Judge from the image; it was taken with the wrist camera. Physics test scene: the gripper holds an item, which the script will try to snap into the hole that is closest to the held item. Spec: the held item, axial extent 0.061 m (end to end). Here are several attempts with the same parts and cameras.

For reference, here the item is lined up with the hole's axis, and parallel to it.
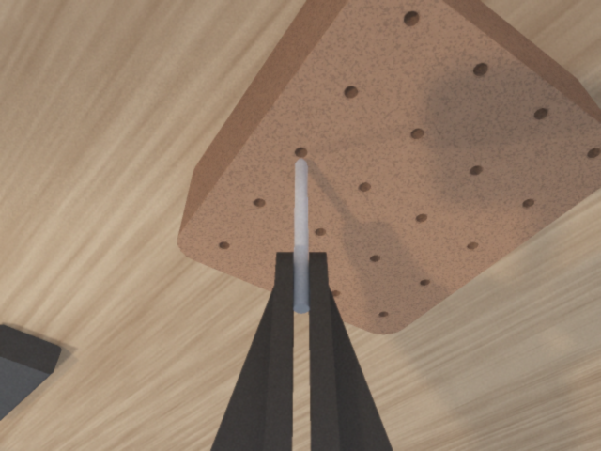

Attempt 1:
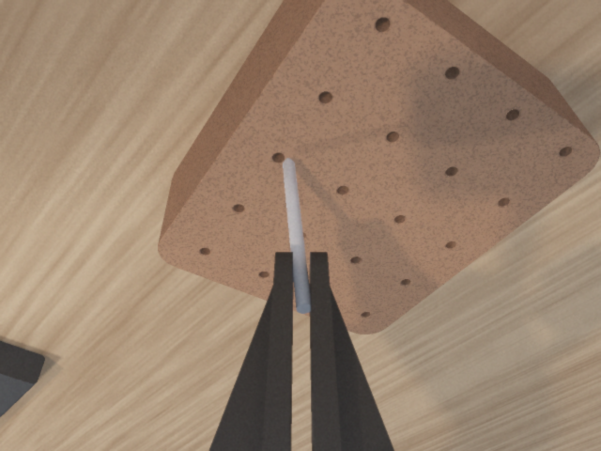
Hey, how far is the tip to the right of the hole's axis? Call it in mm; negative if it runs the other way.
3.3

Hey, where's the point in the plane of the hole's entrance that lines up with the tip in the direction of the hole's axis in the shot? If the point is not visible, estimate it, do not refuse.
(287, 153)

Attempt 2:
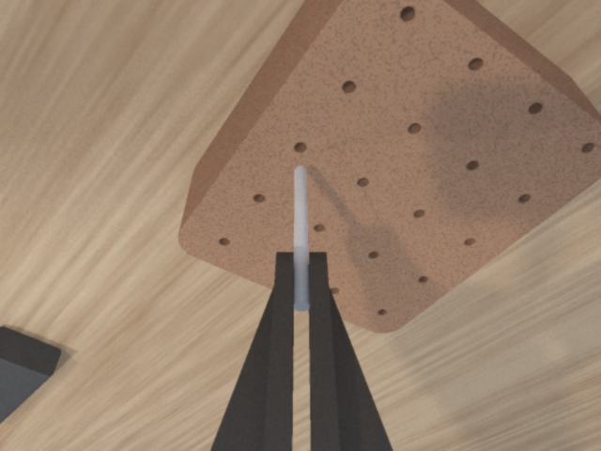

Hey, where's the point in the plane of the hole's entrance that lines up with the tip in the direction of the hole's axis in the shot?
(300, 154)

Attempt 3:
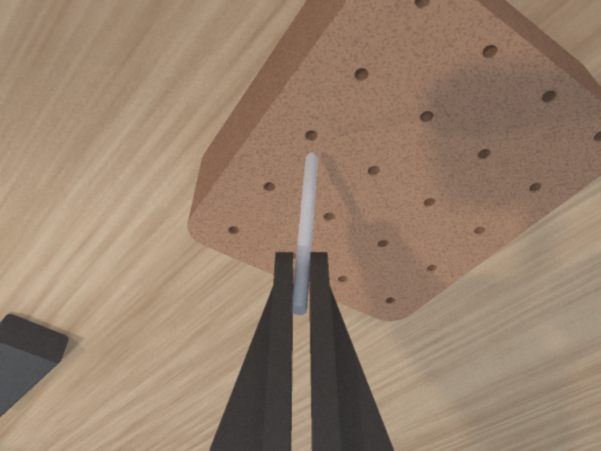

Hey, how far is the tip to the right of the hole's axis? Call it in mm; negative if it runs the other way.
0.1

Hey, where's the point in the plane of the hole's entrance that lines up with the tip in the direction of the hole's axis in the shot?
(311, 136)
